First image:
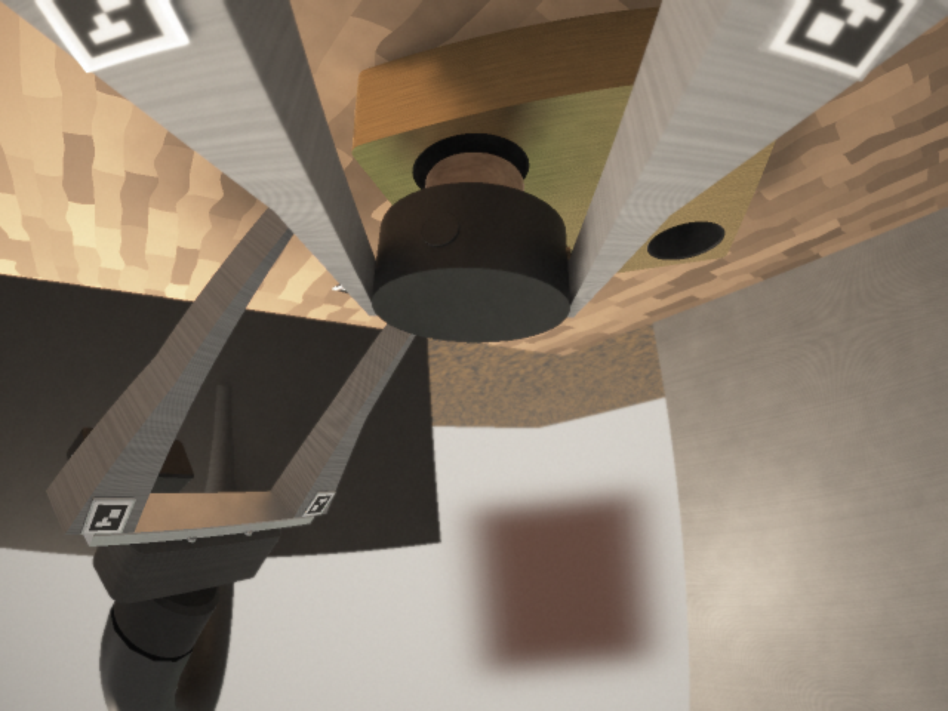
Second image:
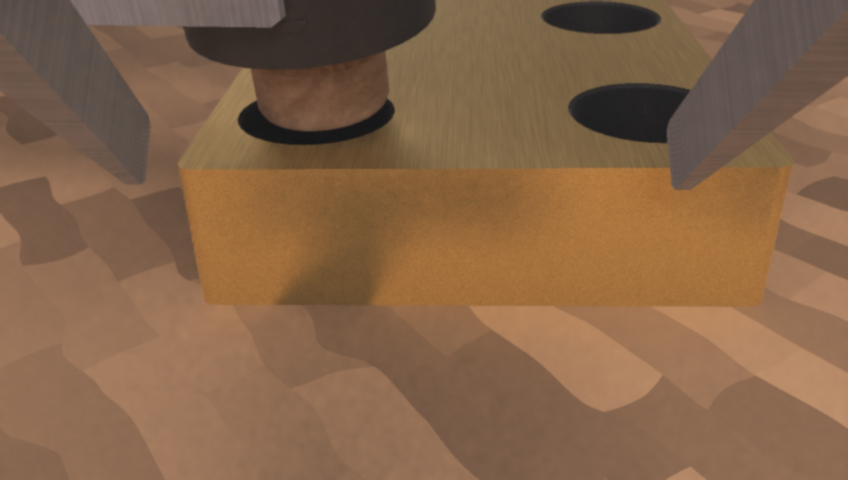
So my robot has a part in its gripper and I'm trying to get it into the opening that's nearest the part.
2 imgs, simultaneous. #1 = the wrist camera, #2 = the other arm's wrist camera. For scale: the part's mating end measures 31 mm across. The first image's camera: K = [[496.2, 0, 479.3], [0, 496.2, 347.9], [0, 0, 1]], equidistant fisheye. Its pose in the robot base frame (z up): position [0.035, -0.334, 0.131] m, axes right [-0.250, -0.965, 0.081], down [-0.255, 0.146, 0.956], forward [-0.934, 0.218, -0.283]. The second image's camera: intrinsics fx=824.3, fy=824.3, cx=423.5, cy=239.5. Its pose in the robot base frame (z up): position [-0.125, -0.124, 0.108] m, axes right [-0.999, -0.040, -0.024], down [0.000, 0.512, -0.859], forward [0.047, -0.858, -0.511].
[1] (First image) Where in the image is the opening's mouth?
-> (471, 171)
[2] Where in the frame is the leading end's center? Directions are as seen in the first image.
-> (475, 181)
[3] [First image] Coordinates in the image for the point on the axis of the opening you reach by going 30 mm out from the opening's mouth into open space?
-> (478, 253)
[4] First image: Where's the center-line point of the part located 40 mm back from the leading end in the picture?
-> (471, 296)
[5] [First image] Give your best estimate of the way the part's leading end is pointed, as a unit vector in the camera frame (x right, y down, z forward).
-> [0.02, -0.95, 0.30]
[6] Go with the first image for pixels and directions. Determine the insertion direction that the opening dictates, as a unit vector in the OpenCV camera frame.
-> [-0.08, -0.96, 0.28]
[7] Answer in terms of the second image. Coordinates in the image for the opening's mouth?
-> (316, 112)
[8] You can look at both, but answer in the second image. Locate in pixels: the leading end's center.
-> (324, 100)
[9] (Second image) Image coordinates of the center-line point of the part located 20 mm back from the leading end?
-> (312, 19)
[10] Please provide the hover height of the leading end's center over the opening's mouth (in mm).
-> 3 mm
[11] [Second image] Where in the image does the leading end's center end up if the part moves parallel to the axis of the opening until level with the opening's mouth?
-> (325, 112)
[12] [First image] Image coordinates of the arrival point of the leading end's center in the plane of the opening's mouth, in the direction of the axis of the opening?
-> (474, 174)
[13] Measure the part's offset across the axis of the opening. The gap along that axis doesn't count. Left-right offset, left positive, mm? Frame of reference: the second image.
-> -2 mm
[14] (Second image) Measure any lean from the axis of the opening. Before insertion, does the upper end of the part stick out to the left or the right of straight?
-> left
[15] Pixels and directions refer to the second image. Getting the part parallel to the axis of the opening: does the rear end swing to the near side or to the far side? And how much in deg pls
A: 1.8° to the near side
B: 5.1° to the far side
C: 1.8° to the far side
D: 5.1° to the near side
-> B
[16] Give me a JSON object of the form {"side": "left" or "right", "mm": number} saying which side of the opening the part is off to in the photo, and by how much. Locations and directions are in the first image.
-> {"side": "right", "mm": 1}
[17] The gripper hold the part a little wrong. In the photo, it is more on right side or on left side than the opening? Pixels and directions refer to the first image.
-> Right side
